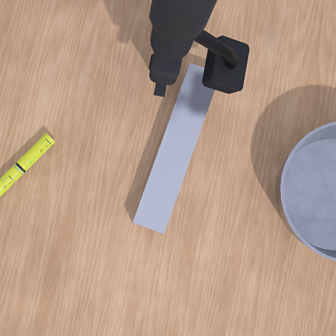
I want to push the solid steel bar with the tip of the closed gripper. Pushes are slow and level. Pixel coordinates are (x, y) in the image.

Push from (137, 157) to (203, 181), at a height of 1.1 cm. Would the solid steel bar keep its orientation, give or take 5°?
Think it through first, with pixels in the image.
In the image, it goes mostly right.
The center of mass is at (176, 148).
The push's line passes below the center of mass.
Pushing right, below the center of mass, turns it counterclockwise.
Answer: No
